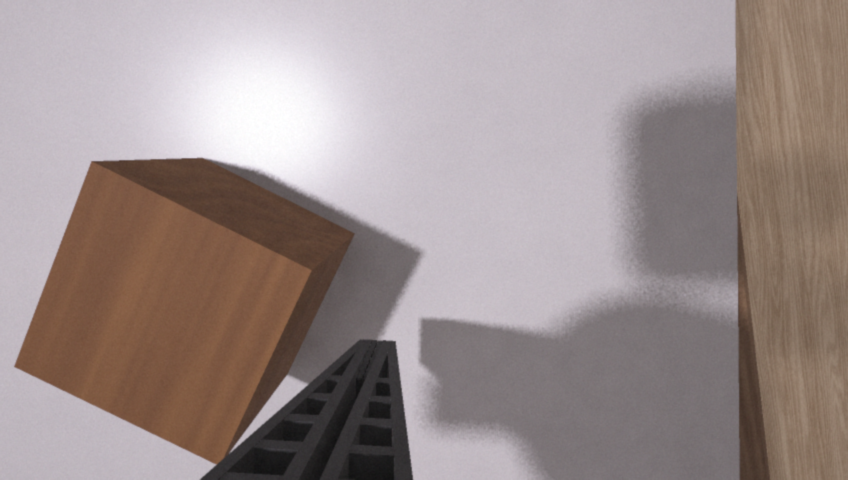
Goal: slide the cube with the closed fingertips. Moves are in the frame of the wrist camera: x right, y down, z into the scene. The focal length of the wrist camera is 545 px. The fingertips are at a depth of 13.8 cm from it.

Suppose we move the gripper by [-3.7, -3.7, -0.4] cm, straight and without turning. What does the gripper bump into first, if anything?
The cube

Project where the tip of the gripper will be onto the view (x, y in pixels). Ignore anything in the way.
[226, 220]

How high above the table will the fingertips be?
3.2 cm

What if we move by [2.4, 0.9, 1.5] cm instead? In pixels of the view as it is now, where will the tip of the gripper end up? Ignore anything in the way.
[467, 385]

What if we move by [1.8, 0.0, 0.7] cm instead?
[447, 360]

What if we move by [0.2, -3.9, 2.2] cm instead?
[391, 217]
